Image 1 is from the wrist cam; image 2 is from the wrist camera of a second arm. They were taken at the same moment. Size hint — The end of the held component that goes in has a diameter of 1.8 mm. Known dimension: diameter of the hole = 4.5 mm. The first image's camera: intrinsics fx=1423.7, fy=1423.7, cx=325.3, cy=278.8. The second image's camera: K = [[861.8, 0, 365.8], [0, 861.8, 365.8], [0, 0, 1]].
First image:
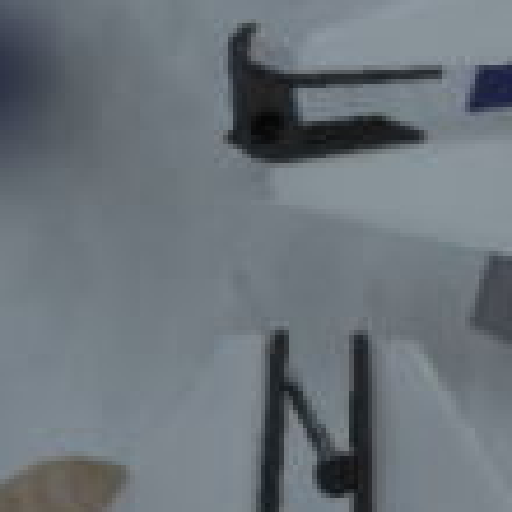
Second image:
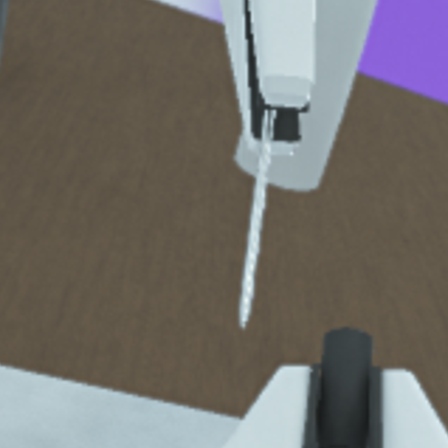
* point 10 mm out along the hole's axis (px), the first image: (271, 150)
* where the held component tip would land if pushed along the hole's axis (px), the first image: (236, 265)
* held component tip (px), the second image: (242, 327)
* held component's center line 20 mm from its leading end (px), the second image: (256, 216)
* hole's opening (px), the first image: (268, 129)
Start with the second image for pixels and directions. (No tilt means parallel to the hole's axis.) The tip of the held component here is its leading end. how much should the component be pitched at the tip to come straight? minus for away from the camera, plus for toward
+7.7°
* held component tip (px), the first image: (236, 267)
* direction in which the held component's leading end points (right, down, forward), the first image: [-0.22, -0.33, 0.92]
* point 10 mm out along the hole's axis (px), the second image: (351, 283)
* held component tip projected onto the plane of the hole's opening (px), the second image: (242, 331)
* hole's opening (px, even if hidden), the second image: (348, 336)
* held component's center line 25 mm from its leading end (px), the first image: (273, 343)
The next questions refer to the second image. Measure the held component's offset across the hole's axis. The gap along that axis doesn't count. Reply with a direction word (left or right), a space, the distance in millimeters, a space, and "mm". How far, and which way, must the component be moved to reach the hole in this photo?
right 18 mm
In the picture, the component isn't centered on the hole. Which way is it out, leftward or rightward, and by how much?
Leftward, 18 mm
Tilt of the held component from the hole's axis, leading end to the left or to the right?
left
